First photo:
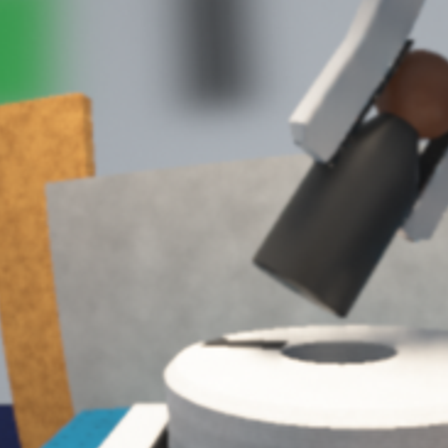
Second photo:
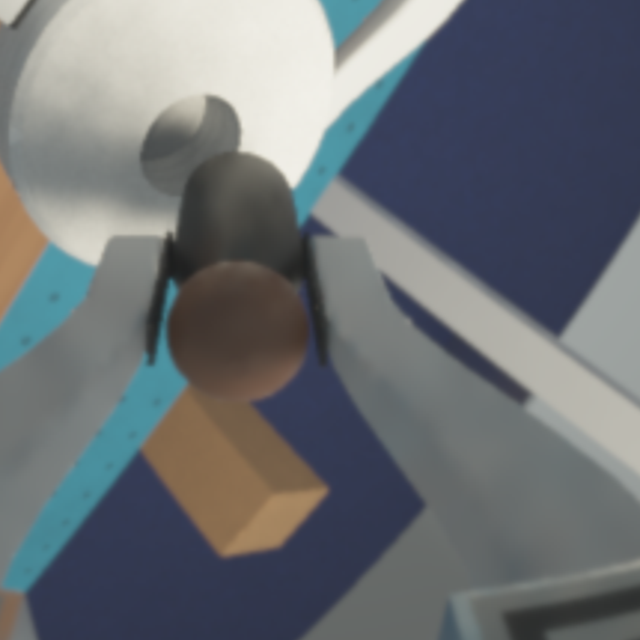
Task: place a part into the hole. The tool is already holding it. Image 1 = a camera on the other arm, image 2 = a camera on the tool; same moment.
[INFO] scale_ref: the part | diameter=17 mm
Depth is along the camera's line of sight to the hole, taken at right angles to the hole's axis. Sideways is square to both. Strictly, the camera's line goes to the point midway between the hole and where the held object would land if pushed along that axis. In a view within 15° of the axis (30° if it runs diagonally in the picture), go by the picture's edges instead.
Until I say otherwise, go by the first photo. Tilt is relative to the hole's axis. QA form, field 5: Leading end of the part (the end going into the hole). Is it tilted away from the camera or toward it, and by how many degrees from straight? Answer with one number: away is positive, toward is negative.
-11°

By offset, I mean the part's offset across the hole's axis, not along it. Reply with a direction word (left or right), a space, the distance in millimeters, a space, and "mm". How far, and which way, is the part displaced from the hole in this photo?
left 6.3 mm

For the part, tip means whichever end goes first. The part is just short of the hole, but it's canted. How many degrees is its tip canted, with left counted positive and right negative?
+31°

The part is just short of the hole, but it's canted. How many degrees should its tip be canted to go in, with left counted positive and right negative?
-31°

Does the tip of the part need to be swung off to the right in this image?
Yes.

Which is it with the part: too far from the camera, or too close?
Too far from the camera, 2.8 mm.

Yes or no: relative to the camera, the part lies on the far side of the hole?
Yes
